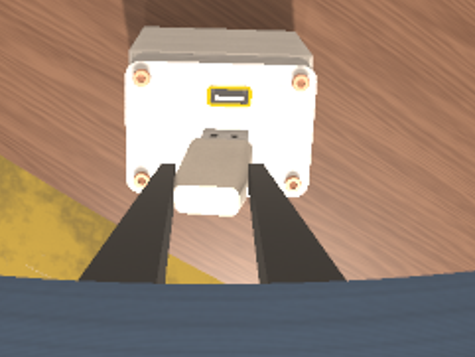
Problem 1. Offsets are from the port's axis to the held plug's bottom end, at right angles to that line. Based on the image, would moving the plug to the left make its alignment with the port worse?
Yes

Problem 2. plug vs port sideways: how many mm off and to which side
1.9 mm, left

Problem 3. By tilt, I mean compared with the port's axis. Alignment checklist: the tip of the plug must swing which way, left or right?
left

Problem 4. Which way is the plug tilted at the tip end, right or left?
Right
